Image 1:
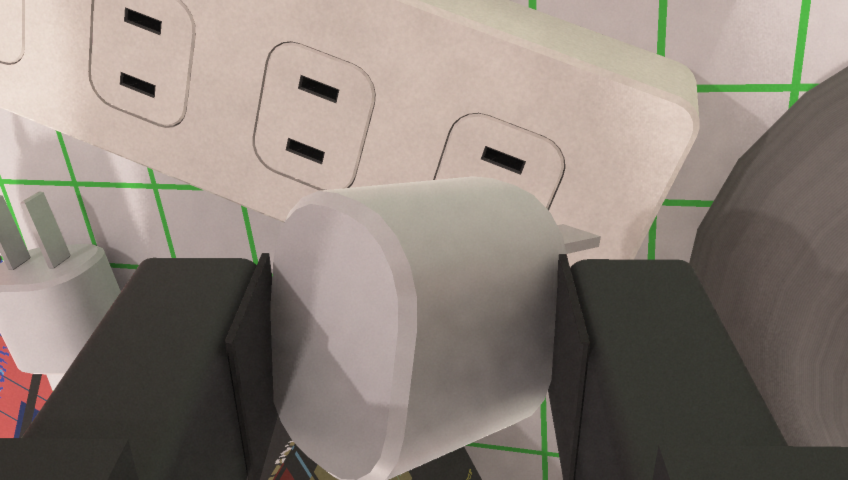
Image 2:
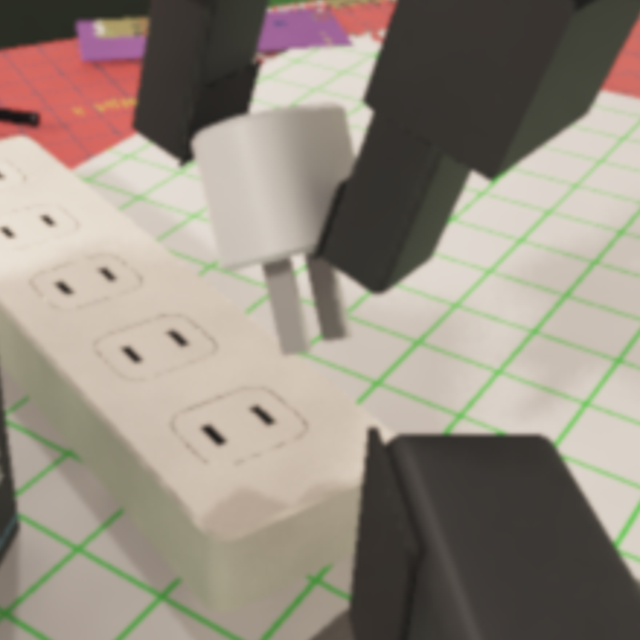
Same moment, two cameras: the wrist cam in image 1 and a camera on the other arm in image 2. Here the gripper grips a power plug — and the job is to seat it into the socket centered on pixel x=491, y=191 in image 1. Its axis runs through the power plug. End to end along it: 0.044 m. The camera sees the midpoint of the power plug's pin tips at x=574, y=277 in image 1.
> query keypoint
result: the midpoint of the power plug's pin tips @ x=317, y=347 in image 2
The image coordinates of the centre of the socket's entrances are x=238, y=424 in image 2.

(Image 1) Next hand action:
Swing the power plug's tail end 33.1° right and 6.8° to the far side, pivoting on its tip. Roll it 16.8° clockwise, as seen from its tail end. Move the power plug 17 mm left and 5 mm to the far side. Then slide it straight in.

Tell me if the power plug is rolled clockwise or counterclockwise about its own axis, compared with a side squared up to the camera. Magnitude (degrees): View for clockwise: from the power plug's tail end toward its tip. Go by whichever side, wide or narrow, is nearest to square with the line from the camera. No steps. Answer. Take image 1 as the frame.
30.4° clockwise

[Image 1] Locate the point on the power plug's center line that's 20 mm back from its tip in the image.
x=480, y=302

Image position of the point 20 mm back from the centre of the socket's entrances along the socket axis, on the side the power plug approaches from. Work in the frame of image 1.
x=466, y=243

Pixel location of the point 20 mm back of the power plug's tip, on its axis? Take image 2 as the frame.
x=295, y=244

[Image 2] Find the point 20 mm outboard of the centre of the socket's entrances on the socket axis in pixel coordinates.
x=241, y=348

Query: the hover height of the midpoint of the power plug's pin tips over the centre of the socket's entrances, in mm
28

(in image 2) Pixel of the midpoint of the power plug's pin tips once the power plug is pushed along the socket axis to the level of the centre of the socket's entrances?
x=307, y=457

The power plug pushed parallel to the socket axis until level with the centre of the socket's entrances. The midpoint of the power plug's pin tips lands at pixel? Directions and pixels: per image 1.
x=592, y=196

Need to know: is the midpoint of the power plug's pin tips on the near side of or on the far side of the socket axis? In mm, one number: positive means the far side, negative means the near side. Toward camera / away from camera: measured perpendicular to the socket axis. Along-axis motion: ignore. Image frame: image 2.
-9

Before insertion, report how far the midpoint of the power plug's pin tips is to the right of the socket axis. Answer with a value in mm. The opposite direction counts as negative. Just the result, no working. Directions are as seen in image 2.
15
